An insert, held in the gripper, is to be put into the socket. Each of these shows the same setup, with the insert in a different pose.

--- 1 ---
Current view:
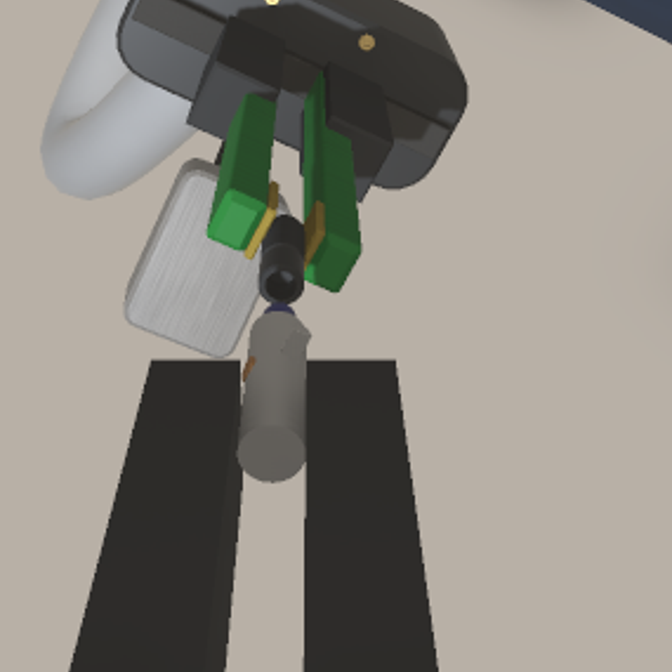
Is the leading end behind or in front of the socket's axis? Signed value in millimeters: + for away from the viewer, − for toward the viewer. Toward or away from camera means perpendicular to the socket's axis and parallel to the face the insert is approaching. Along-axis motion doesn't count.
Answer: 0
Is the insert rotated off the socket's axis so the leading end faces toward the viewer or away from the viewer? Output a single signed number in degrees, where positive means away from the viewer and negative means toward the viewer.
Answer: 0
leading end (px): [279, 316]

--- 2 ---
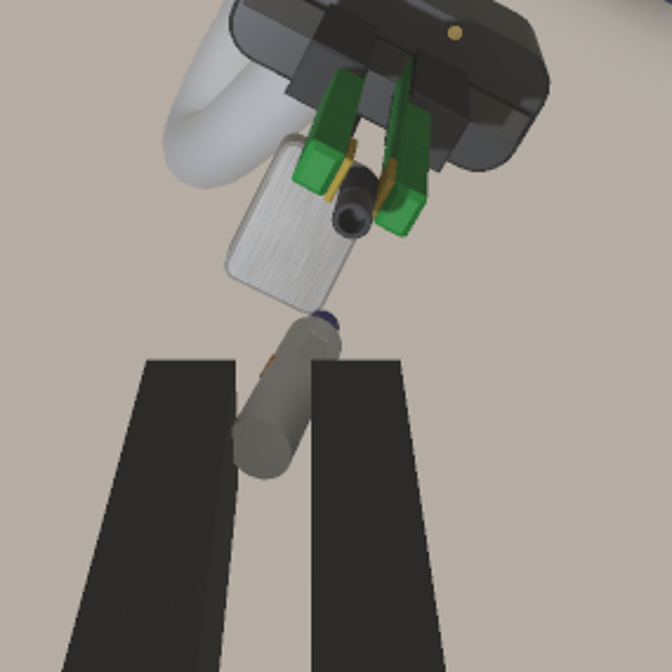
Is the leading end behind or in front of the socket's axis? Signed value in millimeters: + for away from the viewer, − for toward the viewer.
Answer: 1
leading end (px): [323, 324]

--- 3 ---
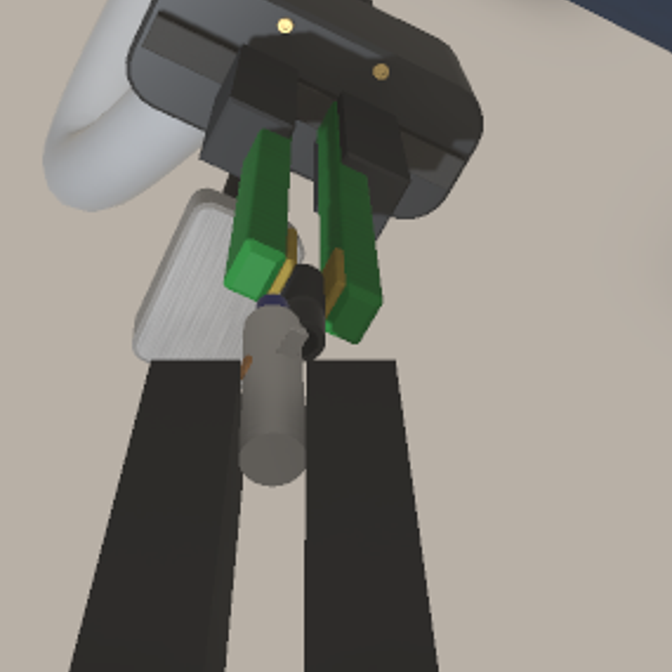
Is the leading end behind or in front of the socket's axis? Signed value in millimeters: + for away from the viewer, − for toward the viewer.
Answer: -9
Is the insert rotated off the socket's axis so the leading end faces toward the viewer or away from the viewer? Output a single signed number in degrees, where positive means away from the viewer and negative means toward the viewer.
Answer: -5
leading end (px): [272, 306]

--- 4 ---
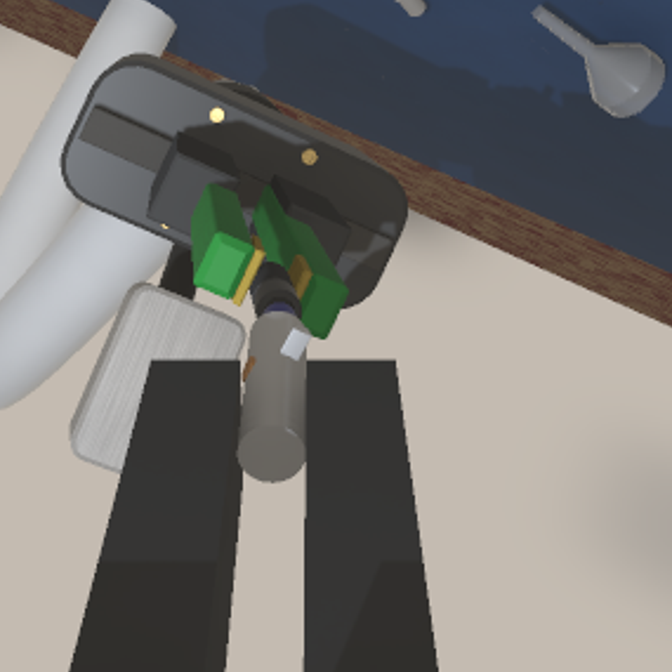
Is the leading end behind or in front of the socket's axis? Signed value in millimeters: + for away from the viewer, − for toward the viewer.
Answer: -3
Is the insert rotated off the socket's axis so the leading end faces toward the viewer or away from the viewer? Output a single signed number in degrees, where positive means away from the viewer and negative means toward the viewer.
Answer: -12
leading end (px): [279, 316]

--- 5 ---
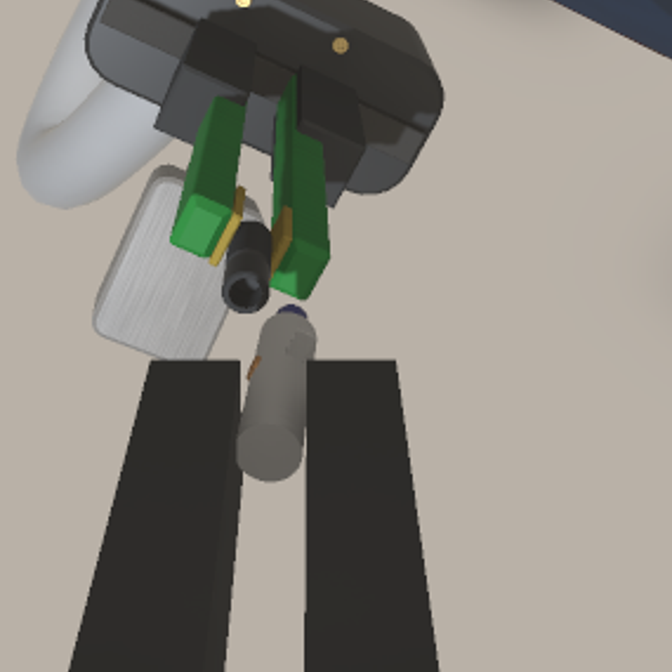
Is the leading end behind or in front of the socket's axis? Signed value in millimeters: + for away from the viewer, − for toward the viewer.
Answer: 2
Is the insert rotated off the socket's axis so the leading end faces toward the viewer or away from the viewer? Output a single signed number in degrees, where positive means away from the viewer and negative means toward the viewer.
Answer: 0
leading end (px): [291, 318]

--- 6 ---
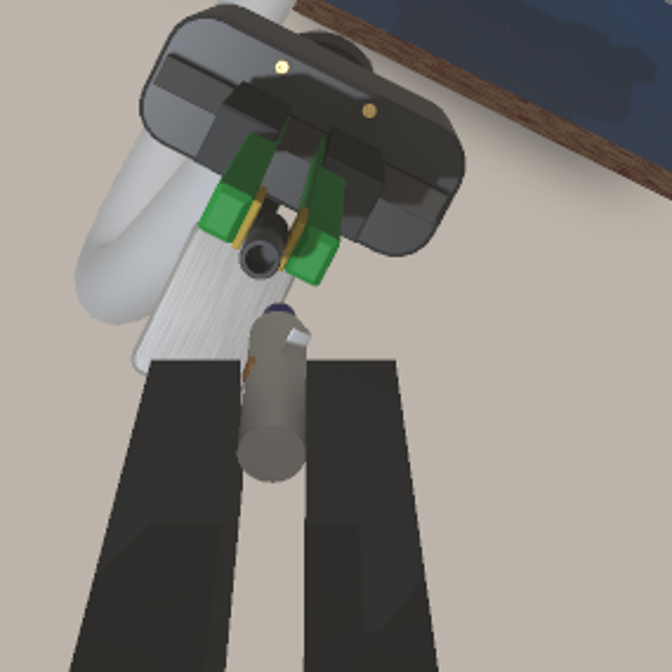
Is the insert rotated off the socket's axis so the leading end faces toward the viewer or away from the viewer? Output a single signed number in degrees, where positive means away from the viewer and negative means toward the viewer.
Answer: -9
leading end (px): [279, 316]

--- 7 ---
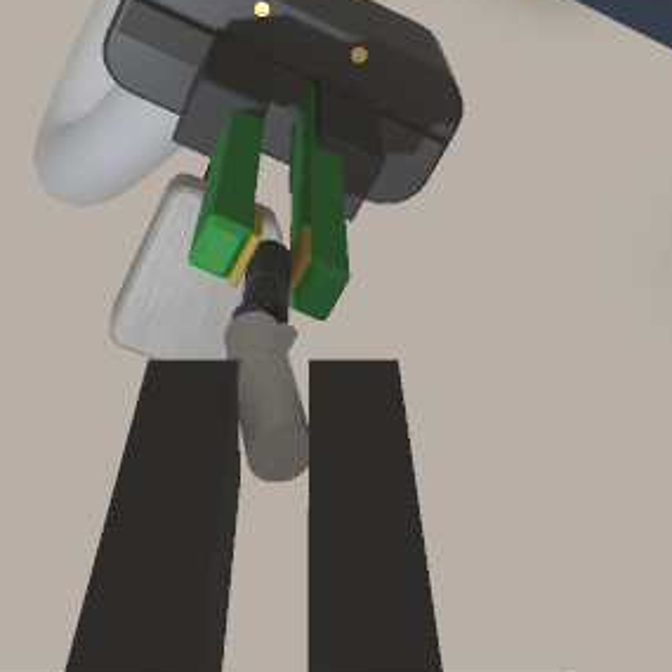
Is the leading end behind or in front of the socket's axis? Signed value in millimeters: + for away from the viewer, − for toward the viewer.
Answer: -2
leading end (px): [247, 316]

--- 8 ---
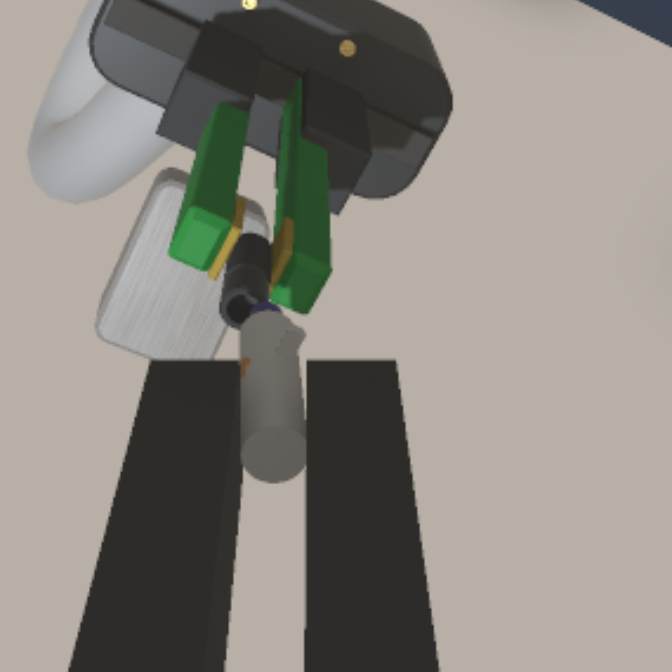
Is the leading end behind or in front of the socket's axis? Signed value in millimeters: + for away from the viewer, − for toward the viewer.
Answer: 0
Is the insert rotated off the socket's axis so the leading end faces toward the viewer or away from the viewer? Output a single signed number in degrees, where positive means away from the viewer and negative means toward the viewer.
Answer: 0
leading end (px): [266, 315]
